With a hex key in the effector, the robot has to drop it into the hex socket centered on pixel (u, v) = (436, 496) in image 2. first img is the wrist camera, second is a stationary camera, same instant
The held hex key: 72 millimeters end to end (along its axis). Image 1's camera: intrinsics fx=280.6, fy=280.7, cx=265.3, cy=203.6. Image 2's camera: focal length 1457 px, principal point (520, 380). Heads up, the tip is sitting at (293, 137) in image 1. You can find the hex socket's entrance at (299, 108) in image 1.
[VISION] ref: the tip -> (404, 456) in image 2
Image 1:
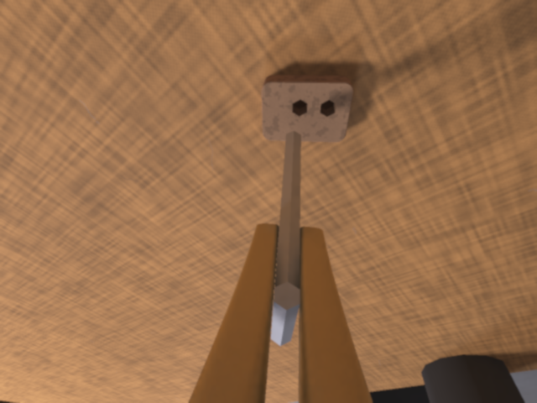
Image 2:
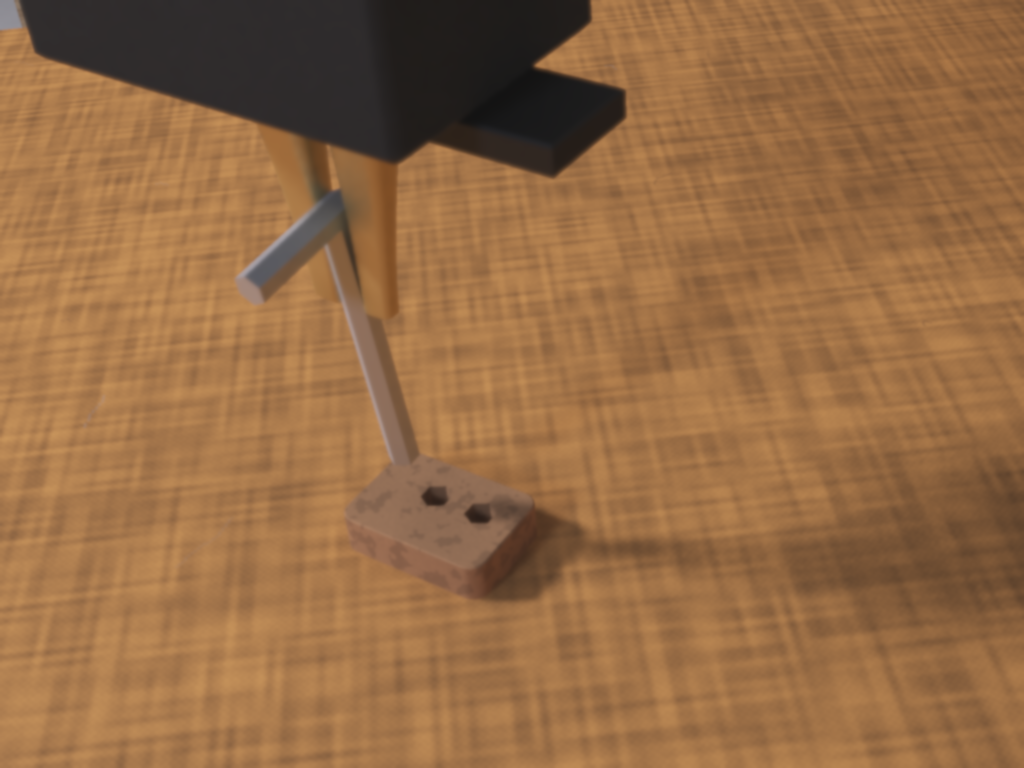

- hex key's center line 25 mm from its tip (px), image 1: (291, 179)
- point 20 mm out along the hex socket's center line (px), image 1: (299, 128)
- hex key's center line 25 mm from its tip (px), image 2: (381, 376)
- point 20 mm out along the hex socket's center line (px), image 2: (427, 429)
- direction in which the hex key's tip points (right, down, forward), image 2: [0.14, 0.70, 0.70]
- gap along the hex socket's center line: 15.8 mm
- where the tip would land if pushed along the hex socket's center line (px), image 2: (413, 508)
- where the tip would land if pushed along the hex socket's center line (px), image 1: (293, 121)
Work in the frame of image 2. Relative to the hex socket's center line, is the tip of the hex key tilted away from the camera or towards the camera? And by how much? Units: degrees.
6° away
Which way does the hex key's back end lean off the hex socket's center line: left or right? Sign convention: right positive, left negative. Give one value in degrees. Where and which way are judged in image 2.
-5
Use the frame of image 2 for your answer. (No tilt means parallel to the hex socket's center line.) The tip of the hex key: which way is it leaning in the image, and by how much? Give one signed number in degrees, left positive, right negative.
-5°
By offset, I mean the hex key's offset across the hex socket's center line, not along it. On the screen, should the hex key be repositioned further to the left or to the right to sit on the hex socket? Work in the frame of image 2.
It should be repositioned further to the right.
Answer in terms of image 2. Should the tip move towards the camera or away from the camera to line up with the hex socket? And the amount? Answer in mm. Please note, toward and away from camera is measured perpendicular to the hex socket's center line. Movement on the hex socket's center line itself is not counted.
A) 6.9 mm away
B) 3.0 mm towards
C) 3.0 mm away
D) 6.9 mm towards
C
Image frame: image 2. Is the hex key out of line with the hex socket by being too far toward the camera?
Yes
